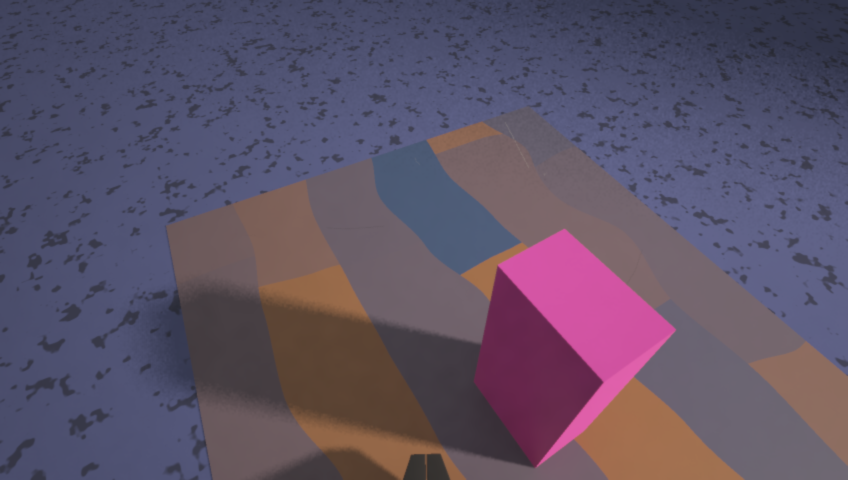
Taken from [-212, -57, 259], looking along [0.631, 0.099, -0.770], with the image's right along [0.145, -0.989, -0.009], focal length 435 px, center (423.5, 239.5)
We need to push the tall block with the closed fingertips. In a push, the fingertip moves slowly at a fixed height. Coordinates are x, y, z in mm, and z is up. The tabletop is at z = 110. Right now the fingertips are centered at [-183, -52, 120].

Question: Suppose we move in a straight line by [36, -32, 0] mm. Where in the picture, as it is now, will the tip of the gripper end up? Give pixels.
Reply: [537, 365]

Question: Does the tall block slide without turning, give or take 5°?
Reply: No.
